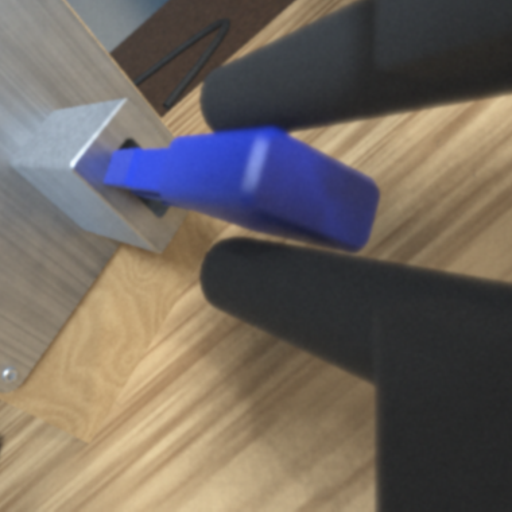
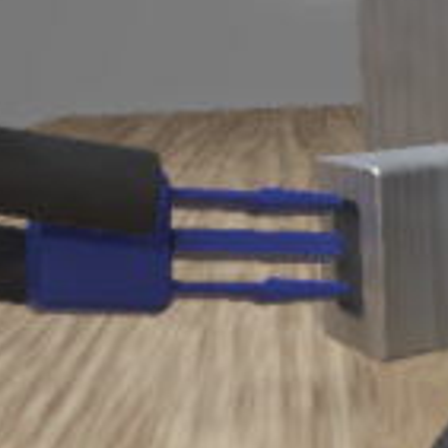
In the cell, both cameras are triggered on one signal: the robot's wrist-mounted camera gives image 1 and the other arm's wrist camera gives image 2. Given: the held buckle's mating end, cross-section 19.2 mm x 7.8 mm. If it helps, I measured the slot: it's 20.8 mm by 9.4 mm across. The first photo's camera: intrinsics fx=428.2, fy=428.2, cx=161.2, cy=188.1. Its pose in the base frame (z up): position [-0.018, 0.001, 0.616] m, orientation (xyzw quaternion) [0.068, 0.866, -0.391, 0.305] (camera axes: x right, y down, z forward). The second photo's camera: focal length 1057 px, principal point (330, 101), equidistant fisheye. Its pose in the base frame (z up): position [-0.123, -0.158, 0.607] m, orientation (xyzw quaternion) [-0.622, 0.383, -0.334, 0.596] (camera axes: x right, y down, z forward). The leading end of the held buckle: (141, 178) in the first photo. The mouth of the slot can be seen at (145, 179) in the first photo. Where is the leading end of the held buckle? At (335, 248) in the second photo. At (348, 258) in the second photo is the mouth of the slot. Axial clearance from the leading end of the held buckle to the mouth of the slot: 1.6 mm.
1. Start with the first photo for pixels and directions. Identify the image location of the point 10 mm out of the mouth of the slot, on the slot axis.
(172, 181)
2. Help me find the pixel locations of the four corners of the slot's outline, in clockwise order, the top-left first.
(129, 134), (180, 191), (160, 221), (105, 164)
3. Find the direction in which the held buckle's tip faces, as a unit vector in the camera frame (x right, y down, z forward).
[-0.47, -0.06, 0.88]
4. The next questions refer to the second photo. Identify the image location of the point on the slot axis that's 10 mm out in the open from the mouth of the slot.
(295, 266)
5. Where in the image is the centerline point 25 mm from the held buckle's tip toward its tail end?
(194, 244)
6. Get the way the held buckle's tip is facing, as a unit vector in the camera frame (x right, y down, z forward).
[0.92, 0.07, 0.39]
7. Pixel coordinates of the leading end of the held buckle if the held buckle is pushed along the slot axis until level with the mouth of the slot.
(343, 247)
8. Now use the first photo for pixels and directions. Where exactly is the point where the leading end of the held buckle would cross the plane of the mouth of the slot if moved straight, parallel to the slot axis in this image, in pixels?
(137, 178)
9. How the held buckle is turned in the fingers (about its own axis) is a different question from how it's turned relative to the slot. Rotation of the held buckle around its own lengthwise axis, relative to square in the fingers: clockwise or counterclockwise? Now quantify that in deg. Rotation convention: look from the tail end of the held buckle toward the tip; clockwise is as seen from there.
18 degrees clockwise
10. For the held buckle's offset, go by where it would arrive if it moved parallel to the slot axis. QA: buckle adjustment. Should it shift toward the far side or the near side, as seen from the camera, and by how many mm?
Far side, 2.2 mm
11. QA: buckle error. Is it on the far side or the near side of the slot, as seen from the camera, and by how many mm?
Near side, 2.2 mm
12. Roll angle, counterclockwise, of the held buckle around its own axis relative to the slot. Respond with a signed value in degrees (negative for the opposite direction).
23
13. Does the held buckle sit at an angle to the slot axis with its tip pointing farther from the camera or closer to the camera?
farther
